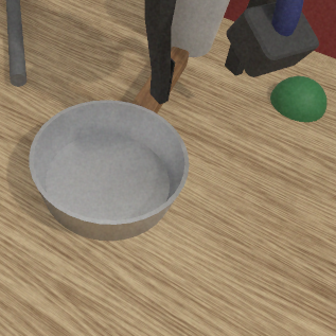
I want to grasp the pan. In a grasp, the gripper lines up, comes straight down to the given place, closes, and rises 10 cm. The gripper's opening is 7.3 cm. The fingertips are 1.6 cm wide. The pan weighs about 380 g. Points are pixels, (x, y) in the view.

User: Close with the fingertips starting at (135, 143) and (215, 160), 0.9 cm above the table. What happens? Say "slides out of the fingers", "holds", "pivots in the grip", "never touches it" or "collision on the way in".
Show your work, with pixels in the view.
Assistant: Way in: clear.
The fingers overlap it by 2.8 cm from their tips.
Width at the pads: 2.4 cm
Once gripped, the pads press on it about 25° from head-on.
Weight: about 380 g
Center of mass: (112, 166), 5.2 cm horizontally from the middle of where it's gripped
That's more twist than the pads can resist.
Answer: pivots in the grip
